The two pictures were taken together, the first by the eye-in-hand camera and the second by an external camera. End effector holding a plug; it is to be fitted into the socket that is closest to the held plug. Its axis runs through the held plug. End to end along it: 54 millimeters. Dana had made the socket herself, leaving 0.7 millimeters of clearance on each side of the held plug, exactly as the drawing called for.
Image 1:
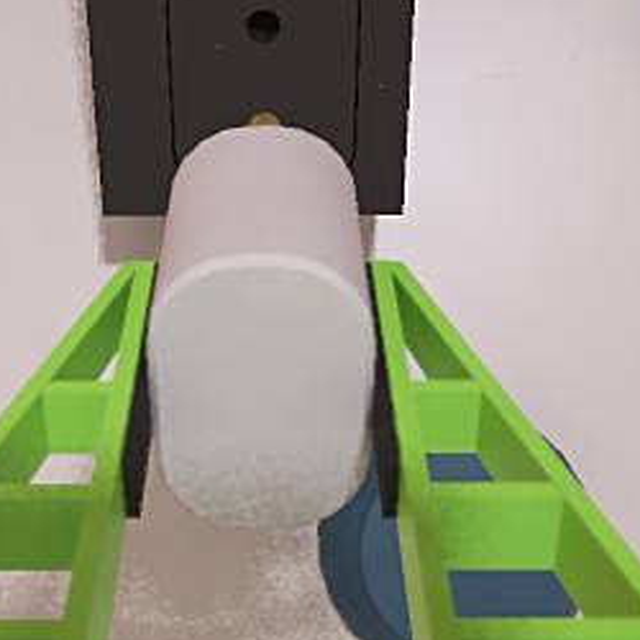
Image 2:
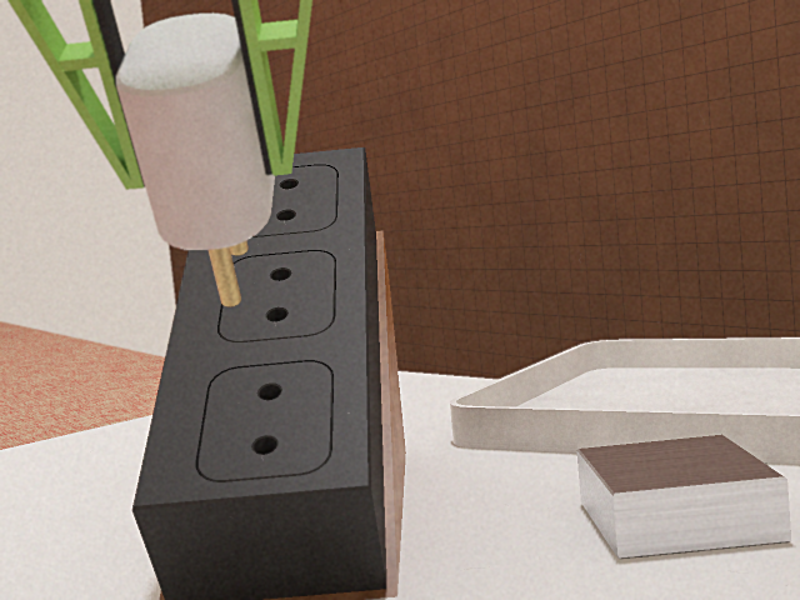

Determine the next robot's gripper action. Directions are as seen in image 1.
It's lined up and straight, so guide it straight in.
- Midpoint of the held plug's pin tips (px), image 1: x=264, y=189
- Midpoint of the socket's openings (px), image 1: x=263, y=81
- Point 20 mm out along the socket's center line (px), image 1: x=263, y=123
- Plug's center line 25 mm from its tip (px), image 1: x=263, y=272
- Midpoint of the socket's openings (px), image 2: x=267, y=417
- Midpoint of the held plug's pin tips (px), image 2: x=235, y=275
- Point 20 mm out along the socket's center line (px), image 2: x=253, y=356
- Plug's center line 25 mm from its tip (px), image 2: x=213, y=180
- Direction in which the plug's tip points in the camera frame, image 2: [0.10, 0.79, 0.61]
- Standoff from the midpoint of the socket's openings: 44.2 mm
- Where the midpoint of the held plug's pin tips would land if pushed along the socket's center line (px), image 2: x=268, y=418
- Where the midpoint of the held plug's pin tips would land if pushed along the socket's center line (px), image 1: x=265, y=83
